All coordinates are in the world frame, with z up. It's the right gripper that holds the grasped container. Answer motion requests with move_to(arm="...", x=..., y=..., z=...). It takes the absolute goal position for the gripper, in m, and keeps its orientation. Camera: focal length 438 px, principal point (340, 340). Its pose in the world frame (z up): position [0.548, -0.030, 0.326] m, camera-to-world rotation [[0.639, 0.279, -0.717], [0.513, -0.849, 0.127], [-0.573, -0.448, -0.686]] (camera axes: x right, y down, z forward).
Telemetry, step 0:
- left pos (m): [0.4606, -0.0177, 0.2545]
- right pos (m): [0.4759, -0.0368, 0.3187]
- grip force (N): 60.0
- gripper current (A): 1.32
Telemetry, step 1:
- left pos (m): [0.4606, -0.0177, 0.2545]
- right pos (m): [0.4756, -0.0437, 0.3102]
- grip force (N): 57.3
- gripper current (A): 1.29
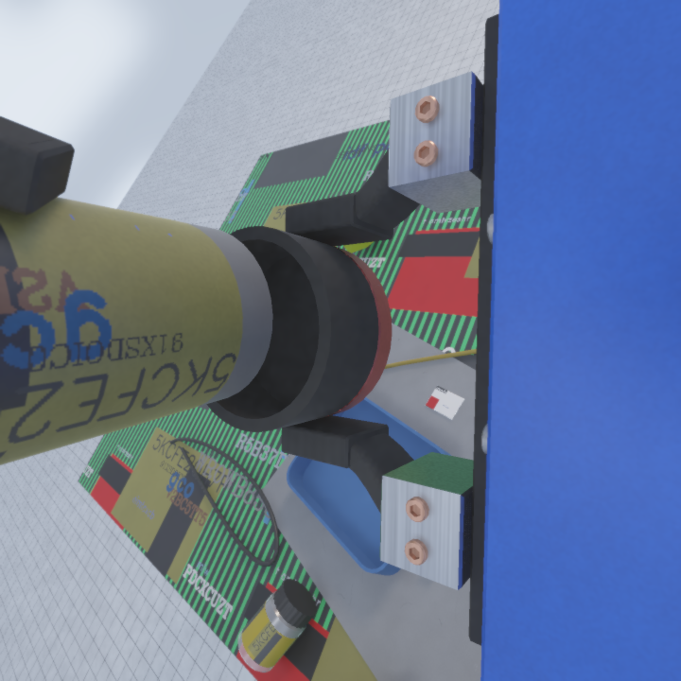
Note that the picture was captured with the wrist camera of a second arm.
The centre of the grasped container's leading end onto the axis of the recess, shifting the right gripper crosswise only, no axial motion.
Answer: move_to(arm="right", x=0.4812, y=-0.0445, z=0.3083)
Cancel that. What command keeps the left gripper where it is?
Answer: move_to(arm="left", x=0.4606, y=-0.0177, z=0.2545)
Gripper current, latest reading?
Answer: 1.29 A
